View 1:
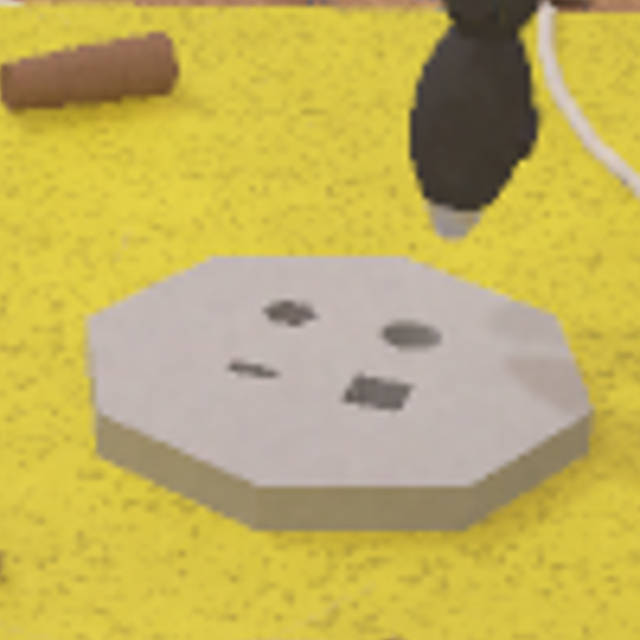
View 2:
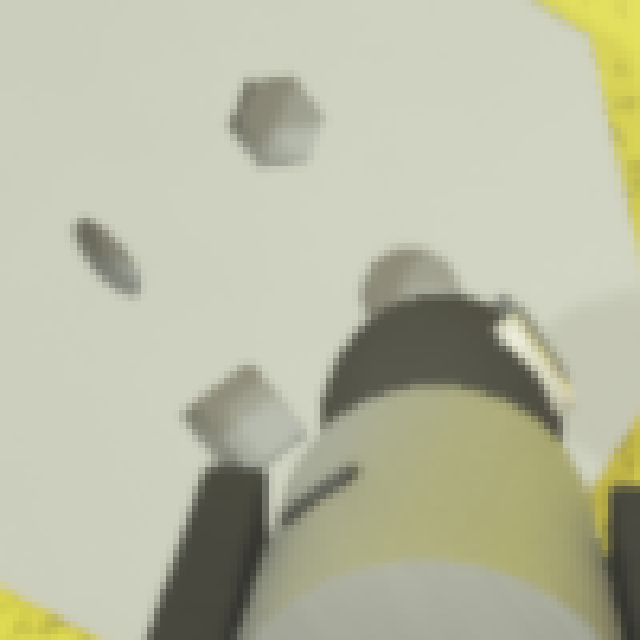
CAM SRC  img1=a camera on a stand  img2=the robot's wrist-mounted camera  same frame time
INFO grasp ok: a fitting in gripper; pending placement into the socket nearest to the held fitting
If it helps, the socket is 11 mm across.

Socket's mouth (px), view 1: [411, 334]
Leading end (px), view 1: [450, 234]
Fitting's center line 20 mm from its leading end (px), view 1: [468, 131]
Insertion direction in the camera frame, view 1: [0.00, 0.82, 0.57]
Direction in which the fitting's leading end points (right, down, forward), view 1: [-0.06, 0.84, 0.55]
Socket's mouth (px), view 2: [411, 299]
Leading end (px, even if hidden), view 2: [444, 359]
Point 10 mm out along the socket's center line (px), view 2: [402, 317]
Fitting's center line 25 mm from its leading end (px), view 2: [441, 427]
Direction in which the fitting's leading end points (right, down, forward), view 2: [-0.03, -0.38, 0.93]
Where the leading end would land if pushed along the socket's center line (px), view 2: [458, 317]
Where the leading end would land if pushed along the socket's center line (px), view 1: [440, 332]
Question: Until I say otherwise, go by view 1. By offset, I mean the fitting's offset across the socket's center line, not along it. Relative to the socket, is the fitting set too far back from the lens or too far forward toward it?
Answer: Too far back from the lens, 2 mm.
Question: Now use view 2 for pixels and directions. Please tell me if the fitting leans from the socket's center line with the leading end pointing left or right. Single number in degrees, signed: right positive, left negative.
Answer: -4
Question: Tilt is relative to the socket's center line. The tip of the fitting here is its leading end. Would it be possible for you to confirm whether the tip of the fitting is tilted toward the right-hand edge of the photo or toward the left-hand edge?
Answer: It is tilted toward the left-hand edge.
